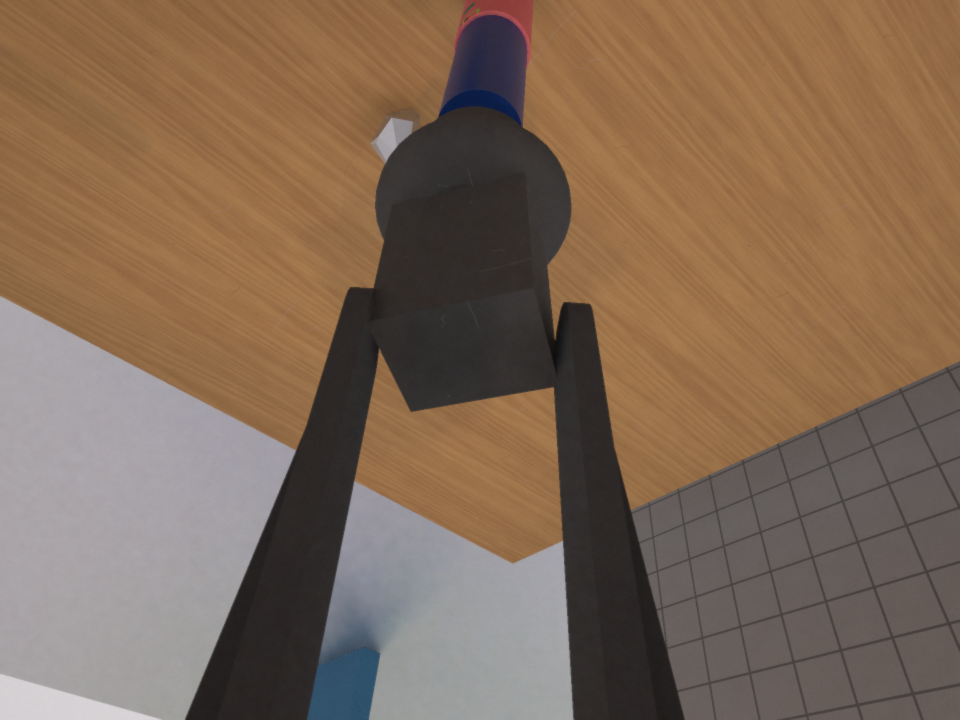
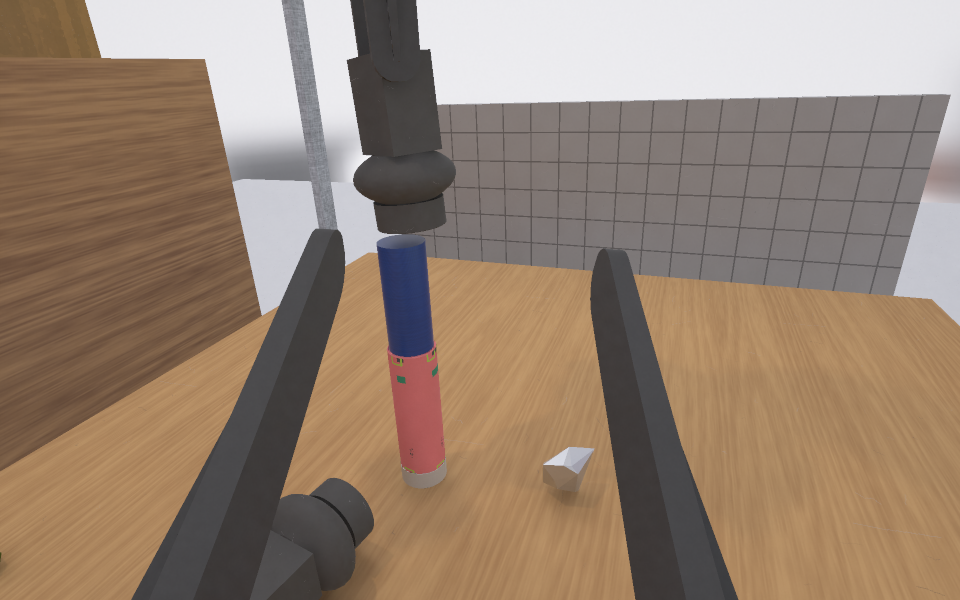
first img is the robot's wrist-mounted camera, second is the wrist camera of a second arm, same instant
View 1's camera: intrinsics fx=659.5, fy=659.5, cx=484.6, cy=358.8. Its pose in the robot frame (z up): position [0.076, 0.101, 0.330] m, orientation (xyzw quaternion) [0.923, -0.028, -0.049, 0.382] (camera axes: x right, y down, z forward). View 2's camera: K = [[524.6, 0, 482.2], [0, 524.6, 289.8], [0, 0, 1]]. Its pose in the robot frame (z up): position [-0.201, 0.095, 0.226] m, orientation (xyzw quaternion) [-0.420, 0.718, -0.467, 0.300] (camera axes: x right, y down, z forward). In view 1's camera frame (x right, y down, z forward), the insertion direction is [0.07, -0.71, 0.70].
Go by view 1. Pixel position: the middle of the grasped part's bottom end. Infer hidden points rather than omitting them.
(475, 166)

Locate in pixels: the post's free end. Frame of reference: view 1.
(479, 132)

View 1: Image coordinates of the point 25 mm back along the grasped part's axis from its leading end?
(473, 210)

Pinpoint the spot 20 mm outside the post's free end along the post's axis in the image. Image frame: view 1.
(473, 166)

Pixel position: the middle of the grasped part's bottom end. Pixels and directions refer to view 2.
(412, 225)

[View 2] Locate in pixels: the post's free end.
(400, 241)

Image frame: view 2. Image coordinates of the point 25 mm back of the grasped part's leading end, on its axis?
(405, 176)

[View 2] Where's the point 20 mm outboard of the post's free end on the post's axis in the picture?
(397, 203)

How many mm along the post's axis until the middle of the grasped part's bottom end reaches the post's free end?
8 mm

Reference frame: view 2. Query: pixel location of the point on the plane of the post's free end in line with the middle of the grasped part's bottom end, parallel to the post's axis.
(413, 239)

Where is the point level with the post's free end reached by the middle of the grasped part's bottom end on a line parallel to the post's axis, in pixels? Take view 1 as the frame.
(477, 153)

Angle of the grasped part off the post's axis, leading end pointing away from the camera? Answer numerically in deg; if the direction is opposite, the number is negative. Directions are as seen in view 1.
3

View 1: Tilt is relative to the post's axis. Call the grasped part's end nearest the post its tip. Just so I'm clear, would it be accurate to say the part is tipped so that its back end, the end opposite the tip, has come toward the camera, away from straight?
Yes

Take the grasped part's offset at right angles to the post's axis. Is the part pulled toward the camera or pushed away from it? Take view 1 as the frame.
pushed

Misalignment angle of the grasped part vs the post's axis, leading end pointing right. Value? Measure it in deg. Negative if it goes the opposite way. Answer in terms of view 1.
-3

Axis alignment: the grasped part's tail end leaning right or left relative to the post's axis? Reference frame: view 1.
Right

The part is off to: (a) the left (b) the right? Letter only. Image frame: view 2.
b
